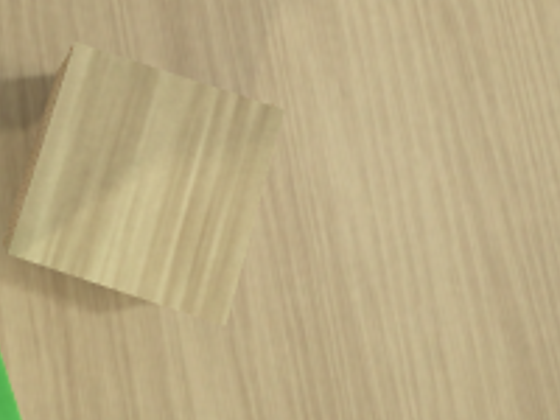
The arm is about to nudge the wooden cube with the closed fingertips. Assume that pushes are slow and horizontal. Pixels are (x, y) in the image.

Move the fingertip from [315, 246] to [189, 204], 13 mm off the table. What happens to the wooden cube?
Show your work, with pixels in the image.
In the image, it goes mostly left.
The center of mass is at [129, 182]. Projected to the push's height, it's at [124, 183].
The push's line passes through the center of mass.
Pushing left, through the center of mass, slides it with almost no turn.
Answer: It slides along with almost no turn.
